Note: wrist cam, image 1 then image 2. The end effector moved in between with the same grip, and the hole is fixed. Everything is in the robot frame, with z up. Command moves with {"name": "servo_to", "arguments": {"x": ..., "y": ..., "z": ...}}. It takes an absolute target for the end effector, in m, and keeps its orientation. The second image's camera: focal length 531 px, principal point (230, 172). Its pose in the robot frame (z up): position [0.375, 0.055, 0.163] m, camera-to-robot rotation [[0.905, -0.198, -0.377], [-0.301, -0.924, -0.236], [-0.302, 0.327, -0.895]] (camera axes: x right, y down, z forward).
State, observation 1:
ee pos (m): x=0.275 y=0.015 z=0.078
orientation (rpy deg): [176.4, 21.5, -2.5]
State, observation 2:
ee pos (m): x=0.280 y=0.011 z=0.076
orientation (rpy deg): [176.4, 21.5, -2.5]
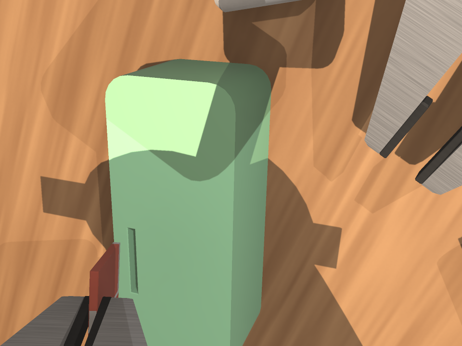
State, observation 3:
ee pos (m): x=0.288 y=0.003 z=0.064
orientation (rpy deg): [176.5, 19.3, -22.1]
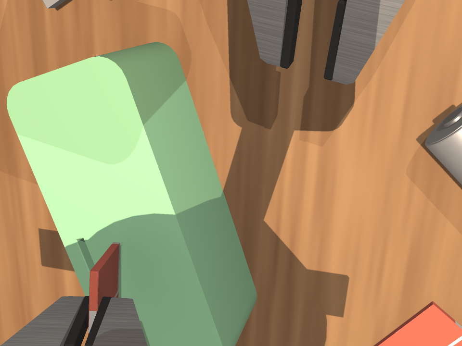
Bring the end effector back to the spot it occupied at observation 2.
{"name": "servo_to", "arguments": {"x": 0.280, "y": 0.011, "z": 0.076}}
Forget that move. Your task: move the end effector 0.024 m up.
{"name": "servo_to", "arguments": {"x": 0.288, "y": 0.003, "z": 0.088}}
